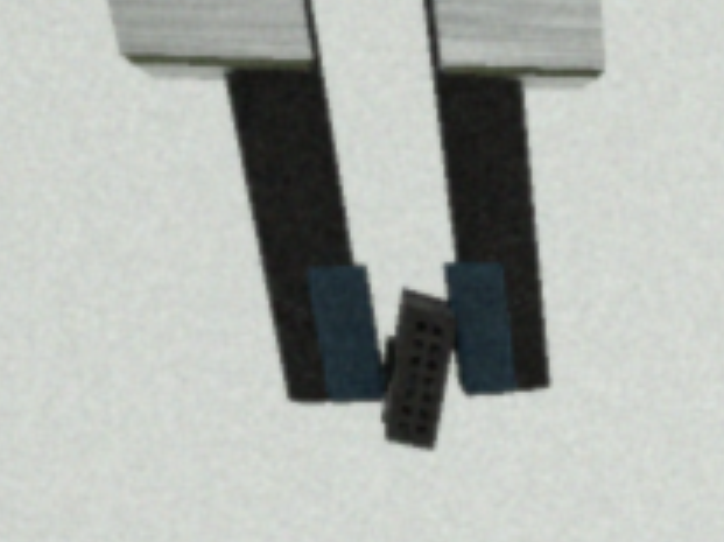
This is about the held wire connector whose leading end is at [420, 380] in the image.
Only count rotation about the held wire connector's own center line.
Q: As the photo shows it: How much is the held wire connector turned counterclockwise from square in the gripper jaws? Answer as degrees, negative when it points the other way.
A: -18
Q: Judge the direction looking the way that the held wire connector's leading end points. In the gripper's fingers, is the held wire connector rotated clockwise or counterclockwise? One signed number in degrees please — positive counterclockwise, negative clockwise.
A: 18
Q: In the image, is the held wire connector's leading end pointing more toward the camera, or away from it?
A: toward
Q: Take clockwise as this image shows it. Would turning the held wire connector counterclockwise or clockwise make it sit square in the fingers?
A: counterclockwise
